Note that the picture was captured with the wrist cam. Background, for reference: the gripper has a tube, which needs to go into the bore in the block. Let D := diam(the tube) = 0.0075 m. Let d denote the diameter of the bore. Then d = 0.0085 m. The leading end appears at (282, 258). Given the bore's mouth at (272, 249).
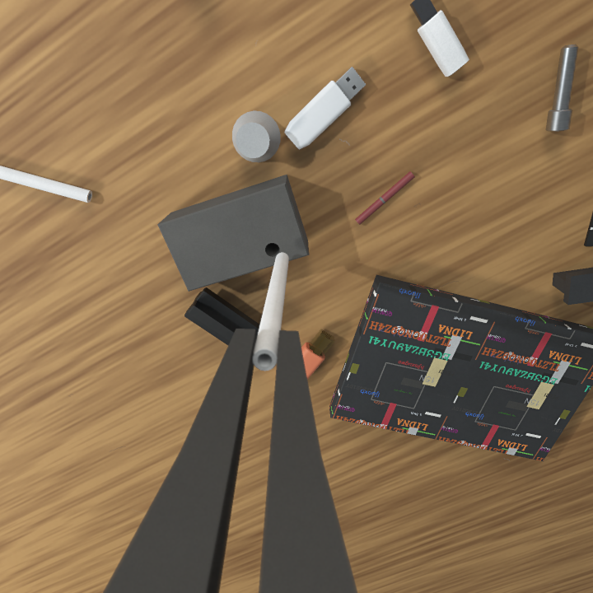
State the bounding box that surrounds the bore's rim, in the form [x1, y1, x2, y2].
[265, 242, 279, 256]
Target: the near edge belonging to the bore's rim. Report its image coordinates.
(273, 242)
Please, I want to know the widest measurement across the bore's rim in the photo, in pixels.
15 px
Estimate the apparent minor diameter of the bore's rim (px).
14 px
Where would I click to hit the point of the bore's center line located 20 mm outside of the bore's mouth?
(270, 261)
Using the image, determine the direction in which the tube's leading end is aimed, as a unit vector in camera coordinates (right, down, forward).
[0.01, -0.33, 0.94]
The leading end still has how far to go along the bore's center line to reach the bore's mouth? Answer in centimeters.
0.8 cm
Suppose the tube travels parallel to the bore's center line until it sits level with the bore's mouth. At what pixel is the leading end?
(282, 254)
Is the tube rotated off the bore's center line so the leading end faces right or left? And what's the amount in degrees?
right, 1 degree
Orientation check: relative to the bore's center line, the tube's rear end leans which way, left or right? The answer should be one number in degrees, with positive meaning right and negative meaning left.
-1
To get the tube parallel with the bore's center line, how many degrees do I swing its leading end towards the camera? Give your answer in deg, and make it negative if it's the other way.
5
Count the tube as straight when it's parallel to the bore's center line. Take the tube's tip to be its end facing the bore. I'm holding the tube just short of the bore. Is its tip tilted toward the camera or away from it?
Away from the camera.
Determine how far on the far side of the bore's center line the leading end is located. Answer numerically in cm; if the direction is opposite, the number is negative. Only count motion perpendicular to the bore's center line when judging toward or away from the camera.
0.2
